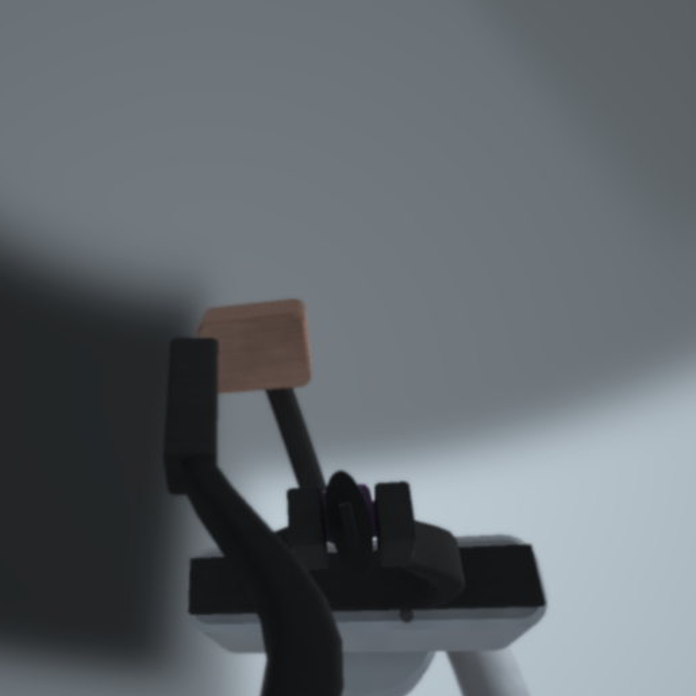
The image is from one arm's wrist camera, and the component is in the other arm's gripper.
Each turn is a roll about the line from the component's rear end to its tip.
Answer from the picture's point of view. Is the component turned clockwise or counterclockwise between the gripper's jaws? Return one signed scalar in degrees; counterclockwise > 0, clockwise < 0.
7
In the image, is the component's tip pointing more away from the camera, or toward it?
Toward
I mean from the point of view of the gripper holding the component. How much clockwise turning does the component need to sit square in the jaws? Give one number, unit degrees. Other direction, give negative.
-7
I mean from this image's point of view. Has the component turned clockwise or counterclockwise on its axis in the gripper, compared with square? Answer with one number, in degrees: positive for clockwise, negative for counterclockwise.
-7
